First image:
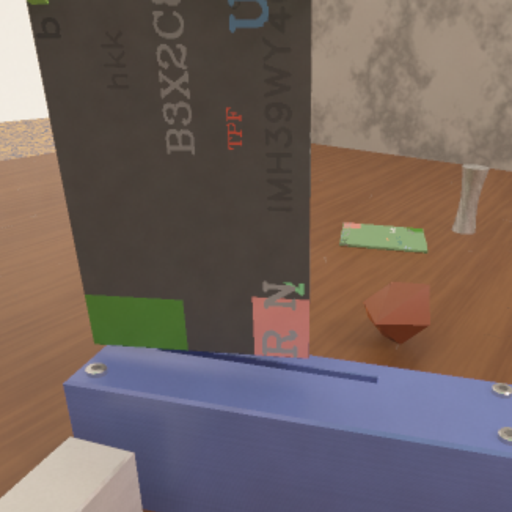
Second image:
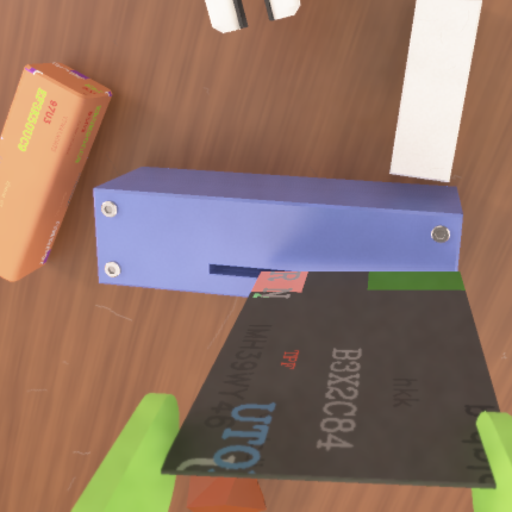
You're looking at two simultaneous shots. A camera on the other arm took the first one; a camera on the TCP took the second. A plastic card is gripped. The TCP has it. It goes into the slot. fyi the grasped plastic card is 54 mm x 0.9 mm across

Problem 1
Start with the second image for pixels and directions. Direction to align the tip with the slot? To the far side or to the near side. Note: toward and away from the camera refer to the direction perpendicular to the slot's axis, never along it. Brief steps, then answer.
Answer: The second image: tip at (358, 272), slot at (304, 277)
The first image: tip at (199, 350), slot at (265, 362)
Let g be the gap along the axis, d the offset away from the second image's camera, and s the offset to the right in the second image
s ≈ 13.6 mm
In the second image it looks -7.9 mm out along the axis: 0.38 g + 0.92 d - 0.09 s = -7.9
In the first image it looks 2.7 mm out along the axis: 0.87 g + 0.42 d + 0.27 s = 2.7
Solving: g = 3.0 mm, d = -8.5 mm
Answer: far side
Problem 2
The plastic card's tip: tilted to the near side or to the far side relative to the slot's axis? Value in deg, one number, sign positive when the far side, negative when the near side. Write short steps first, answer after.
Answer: If it were straight, the plastic card would be seen about 20° from end-on
It's seen about 21° from end-on
Its tail end leans 21 - 20 = 1° to the far side, so its tip points to the near side
Answer: -1
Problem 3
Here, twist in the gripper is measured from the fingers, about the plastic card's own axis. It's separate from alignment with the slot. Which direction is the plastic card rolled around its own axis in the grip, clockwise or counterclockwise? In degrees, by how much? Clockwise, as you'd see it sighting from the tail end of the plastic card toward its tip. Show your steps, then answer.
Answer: Across its tip, its midline runs from (266, 272) to (454, 272)
Square in the fingers, that would run from (266, 266) to (454, 279)
So it's rolled about 4° counterclockwise
Answer: counterclockwise, 4 deg
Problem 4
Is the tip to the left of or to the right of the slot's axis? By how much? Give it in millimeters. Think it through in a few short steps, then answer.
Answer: Tip at (358, 272), slot at (304, 277)
Gap along the axis ≈ 2.9 mm
Pushed straight in, it lands at (359, 269)
Its miss has a component of 48.7 px right
Scale that way ≈ 3.58 px/mm
Offset = 48.7 / 3.58 = 13.6 mm
Answer: right, 13.6 mm
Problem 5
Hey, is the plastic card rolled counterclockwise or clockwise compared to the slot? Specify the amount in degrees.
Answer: counterclockwise, 4 deg
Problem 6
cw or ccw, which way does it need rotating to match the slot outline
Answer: cw
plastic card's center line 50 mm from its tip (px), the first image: (177, 127)
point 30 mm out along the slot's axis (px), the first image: (266, 244)
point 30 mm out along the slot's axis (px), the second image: (282, 320)
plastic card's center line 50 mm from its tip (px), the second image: (347, 362)
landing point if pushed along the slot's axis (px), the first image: (200, 361)
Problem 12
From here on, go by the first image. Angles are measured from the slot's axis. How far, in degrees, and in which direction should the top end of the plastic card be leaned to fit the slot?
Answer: 2° to the right
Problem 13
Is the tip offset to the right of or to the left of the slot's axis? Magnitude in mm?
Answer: left, 16.0 mm
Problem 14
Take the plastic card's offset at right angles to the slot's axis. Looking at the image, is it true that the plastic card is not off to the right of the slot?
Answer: Yes
